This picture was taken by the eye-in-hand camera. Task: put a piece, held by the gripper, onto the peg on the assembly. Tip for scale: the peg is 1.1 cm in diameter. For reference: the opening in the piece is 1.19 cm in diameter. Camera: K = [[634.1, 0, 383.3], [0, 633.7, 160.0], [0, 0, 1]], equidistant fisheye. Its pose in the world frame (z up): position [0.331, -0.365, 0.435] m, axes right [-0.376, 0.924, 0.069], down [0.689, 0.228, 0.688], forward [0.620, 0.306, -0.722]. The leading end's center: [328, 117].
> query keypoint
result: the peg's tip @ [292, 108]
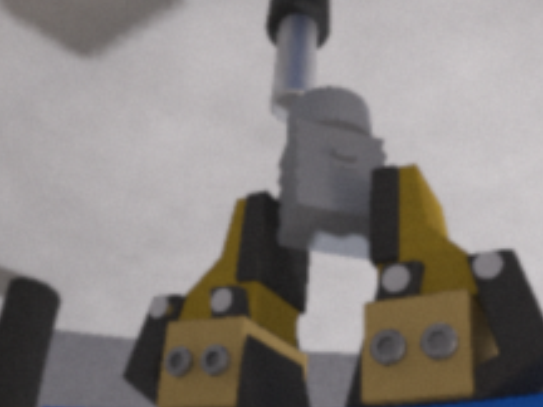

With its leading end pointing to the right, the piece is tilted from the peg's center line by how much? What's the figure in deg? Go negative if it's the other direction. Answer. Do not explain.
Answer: -2
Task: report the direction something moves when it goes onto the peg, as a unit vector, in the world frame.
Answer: [0.00, 0.00, -1.00]
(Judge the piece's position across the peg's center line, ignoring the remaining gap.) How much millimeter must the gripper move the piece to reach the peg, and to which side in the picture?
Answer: 8.5 mm to the left
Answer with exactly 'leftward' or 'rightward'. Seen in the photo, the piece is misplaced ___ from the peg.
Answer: rightward
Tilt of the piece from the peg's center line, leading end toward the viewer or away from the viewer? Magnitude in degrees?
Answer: toward, 2°
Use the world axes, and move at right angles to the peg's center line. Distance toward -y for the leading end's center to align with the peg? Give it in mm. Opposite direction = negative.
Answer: 7.2
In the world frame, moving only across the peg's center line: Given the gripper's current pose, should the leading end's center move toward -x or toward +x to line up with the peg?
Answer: +x
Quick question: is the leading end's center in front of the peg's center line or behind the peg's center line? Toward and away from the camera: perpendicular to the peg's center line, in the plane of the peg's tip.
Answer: in front
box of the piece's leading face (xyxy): [287, 85, 370, 147]
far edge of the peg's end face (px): [292, 124]
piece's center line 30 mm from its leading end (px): [334, 219]
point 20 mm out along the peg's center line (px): [289, 167]
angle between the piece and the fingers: 12°
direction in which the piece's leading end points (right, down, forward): [-0.09, -0.71, 0.70]
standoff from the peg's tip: 7.0 mm
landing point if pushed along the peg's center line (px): [328, 98]
